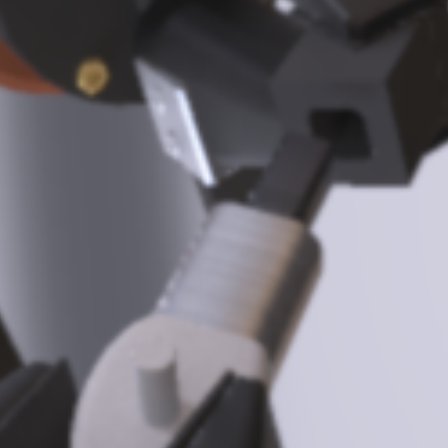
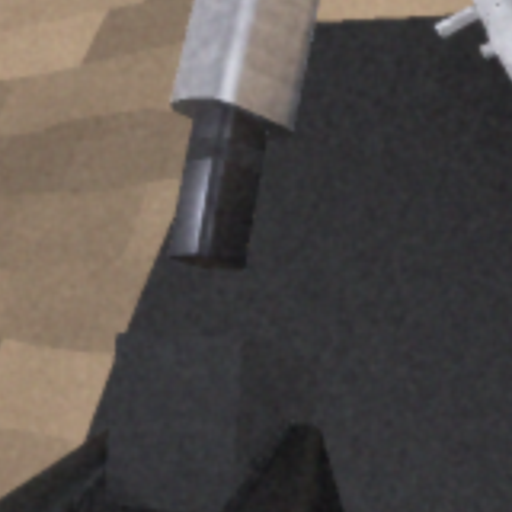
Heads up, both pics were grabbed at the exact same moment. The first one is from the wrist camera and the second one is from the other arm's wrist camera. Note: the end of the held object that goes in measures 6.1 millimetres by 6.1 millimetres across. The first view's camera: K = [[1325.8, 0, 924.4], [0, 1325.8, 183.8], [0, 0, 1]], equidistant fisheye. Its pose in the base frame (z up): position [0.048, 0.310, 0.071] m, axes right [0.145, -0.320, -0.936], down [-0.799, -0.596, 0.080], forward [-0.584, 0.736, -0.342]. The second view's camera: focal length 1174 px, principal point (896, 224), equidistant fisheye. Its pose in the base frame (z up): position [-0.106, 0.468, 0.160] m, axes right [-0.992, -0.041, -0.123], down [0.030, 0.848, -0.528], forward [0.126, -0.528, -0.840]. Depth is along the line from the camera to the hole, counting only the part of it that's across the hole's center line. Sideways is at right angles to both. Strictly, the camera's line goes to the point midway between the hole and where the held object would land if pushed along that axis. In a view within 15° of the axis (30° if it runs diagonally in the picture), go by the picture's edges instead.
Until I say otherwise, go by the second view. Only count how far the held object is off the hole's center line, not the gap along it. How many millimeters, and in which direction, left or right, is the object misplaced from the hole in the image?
2.0 mm, left

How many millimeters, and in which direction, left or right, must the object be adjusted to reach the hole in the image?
2.0 mm, right

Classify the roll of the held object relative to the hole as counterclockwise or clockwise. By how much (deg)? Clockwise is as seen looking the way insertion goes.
clockwise, 18°

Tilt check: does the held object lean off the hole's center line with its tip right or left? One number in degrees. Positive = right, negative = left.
-2

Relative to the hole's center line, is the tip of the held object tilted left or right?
left
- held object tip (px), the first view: (309, 158)
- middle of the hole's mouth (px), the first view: (339, 135)
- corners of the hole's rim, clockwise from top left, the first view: (304, 108), (361, 108), (375, 161), (319, 161)
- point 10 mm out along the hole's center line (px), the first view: (307, 190)
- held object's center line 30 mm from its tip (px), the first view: (204, 369)
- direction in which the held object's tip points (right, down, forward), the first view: [-0.02, -0.62, 0.78]
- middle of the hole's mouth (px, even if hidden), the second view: (218, 347)
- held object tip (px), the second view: (206, 263)
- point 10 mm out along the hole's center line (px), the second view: (230, 237)
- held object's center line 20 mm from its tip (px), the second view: (244, 57)
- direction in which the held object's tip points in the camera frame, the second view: [-0.04, 0.97, -0.25]
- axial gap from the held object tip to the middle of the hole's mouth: 7.5 mm
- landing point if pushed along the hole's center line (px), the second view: (197, 345)
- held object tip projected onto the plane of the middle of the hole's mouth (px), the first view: (334, 117)
